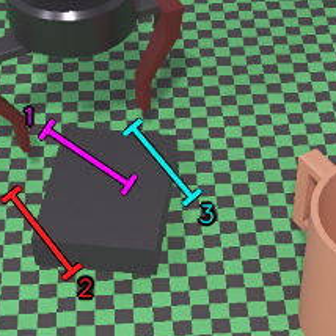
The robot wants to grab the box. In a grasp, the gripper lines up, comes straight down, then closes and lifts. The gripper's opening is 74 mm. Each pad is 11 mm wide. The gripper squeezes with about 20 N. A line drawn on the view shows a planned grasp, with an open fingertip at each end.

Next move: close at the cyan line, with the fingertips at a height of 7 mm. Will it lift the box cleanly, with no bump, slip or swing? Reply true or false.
false
